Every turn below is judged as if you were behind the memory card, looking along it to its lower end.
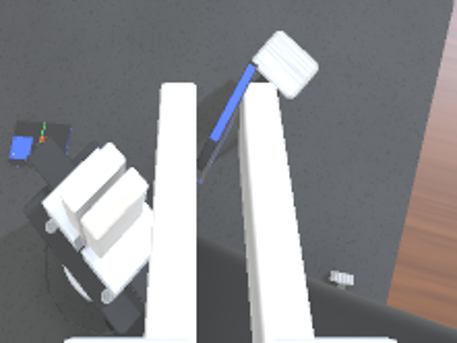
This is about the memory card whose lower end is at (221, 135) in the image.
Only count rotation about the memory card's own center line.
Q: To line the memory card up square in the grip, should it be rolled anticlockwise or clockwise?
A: Anticlockwise
